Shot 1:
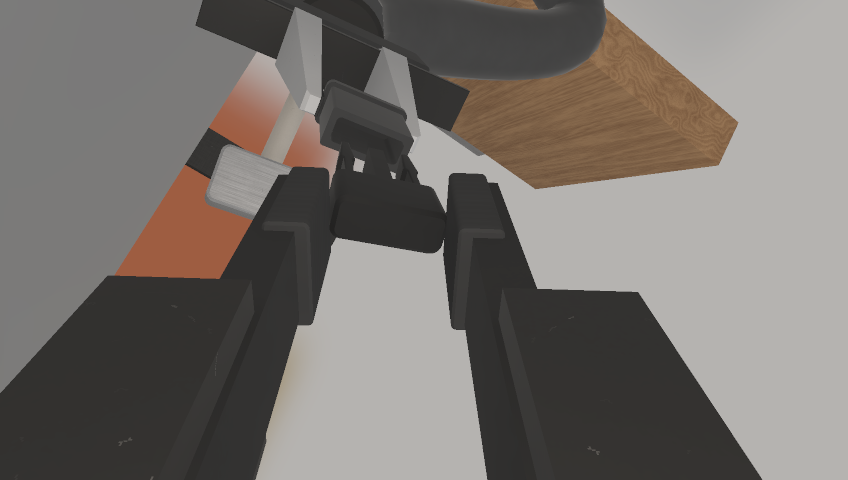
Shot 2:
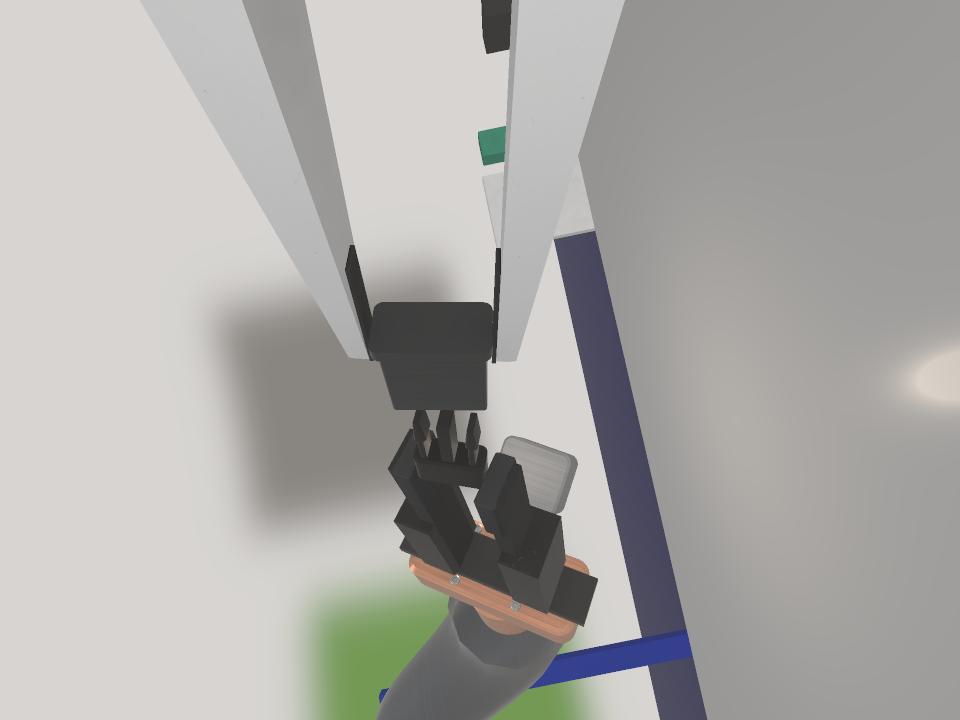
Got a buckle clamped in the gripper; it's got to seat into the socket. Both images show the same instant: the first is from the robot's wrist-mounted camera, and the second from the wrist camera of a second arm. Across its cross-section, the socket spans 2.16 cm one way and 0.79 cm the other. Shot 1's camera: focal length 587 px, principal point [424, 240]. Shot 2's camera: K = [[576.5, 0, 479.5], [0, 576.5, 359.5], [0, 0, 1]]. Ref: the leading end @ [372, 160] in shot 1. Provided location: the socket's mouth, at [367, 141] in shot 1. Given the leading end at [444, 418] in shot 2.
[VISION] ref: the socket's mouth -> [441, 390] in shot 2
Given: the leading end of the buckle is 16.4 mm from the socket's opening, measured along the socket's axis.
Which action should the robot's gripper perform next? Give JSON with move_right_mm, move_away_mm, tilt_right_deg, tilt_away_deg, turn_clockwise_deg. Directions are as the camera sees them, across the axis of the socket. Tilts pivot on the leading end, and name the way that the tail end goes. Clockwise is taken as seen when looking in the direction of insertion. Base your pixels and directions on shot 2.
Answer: {"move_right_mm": 0.1, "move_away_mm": 0.0, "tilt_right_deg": 0, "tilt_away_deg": -1, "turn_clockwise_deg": 9}
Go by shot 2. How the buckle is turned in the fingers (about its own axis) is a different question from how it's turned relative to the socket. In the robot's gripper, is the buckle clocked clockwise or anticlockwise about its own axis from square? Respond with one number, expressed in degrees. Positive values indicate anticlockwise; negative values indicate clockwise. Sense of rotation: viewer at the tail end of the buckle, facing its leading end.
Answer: -13
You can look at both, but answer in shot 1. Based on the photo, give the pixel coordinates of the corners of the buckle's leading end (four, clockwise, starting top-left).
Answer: [341, 140], [408, 155], [402, 179], [336, 165]
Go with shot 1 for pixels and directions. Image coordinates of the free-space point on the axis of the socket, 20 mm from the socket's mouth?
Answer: [373, 164]
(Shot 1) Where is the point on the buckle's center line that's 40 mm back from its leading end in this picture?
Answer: [389, 221]
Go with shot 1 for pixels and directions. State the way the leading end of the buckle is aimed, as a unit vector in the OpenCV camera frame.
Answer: [-0.17, -0.45, 0.88]
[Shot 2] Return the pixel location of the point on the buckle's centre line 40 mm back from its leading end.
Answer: [452, 469]
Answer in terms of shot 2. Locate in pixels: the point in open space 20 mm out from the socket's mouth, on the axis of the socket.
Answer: [446, 423]
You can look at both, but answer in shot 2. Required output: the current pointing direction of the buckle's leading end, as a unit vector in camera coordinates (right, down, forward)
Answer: [-0.02, -0.54, -0.84]
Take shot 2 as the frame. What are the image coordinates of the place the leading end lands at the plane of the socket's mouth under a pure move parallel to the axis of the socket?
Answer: [440, 391]
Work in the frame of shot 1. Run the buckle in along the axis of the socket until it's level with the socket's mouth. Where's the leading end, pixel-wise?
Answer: [367, 142]
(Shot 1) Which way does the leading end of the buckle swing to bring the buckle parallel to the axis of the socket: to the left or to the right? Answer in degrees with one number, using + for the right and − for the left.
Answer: 0
